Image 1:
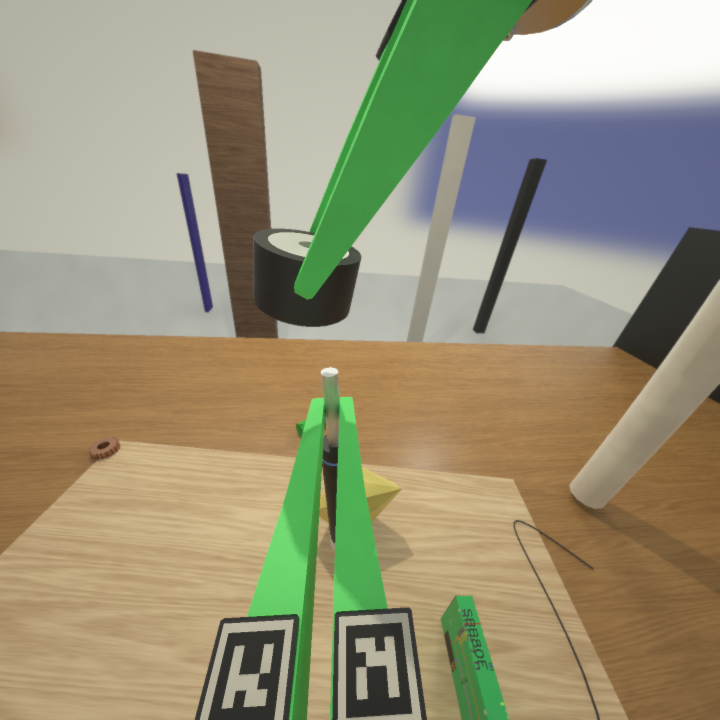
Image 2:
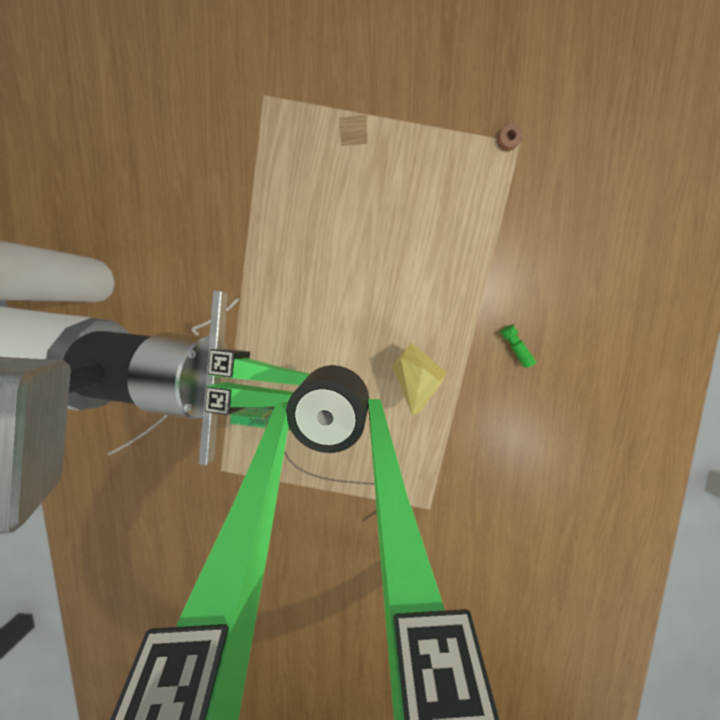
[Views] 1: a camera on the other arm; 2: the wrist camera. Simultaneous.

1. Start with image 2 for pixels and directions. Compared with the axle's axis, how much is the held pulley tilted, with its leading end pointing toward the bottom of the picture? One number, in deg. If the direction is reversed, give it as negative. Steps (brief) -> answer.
Leading end at (335, 397)
20 mm back along its center line: (325, 417)
If it were straight, that would be at (331, 407)
The difference has a component of 10.3 px toward the bottom of the picture
At about 2.38 px/mm, that's 10.3 / 2.38 = 4.3 mm
Its back end leans asin(4.3 / 20) = 12° that way, so its leading end points toward the top of the picture
=> -12
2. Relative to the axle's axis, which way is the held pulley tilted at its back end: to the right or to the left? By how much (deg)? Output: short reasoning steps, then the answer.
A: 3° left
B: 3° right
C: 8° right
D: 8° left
Leading end at (335, 397)
20 mm back along its center line: (325, 417)
If it were straight, that would be at (331, 407)
The difference has a component of 6.7 px to the left
At about 2.41 px/mm, that's 6.7 / 2.41 = 2.8 mm
Its back end leans asin(2.8 / 20) = 8° that way, so its leading end points to the right
=> D
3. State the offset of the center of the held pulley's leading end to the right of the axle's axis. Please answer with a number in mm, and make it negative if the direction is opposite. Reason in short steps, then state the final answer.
Leading end at (335, 397), axle at (335, 400)
Gap along the axis ≈ 28.8 mm
Pushed straight on, it lands at (338, 387)
Its miss has a component of 3.3 px to the right
Scale that way ≈ 1.7 px/mm
Offset = 3.3 / 1.7 = 1.9 mm
=> +1.9
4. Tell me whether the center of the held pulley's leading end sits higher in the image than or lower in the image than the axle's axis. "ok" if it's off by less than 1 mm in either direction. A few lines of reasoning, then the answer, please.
Leading end at (335, 397), axle at (335, 400)
Gap along the axis ≈ 28.8 mm
Pushed straight on, it lands at (338, 387)
Its miss has a component of 12.4 px toward the top of the picture
Scale that way ≈ 1.68 px/mm
Offset = 12.4 / 1.68 = 7.4 mm
=> higher
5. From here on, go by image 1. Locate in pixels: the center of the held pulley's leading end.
(303, 303)
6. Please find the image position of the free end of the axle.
(329, 372)
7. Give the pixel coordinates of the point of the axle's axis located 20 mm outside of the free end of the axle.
(325, 326)
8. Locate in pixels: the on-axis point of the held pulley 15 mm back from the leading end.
(307, 262)
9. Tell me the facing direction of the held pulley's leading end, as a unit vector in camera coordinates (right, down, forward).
[-0.22, 0.80, 0.56]
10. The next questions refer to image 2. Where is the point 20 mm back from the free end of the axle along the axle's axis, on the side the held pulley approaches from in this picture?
(332, 408)
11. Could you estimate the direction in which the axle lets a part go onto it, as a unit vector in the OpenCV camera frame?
[-0.02, -0.05, 1.00]
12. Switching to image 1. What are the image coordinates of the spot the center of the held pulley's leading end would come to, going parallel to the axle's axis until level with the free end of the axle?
(311, 371)
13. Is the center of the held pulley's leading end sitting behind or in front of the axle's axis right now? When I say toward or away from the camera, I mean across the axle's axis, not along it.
behind
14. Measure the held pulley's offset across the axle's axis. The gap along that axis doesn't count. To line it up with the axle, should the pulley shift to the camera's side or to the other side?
the camera's side
